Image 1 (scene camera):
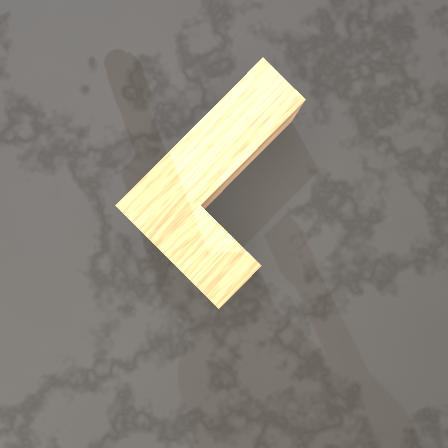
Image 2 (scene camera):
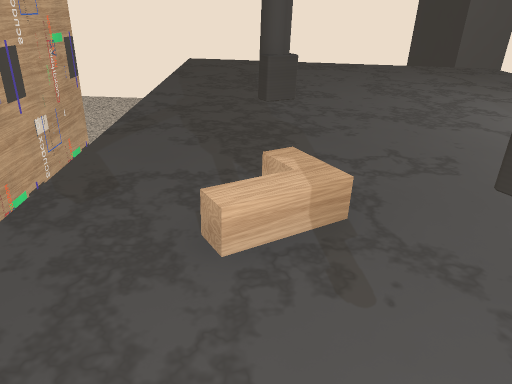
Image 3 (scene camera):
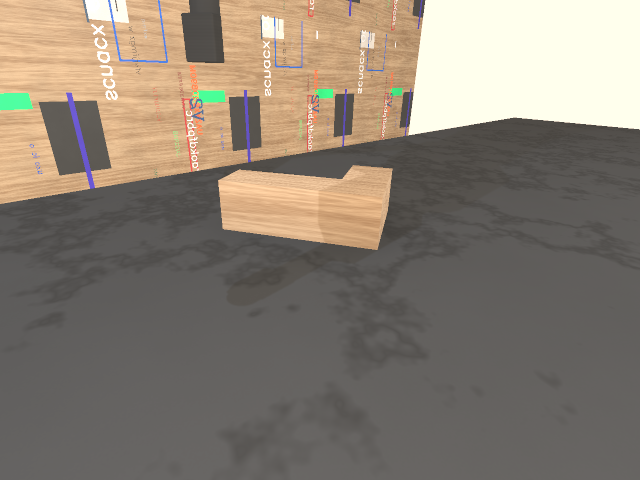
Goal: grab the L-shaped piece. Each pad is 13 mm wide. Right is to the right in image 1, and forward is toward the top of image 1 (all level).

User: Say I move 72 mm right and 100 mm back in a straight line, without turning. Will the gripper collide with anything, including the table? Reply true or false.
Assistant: false
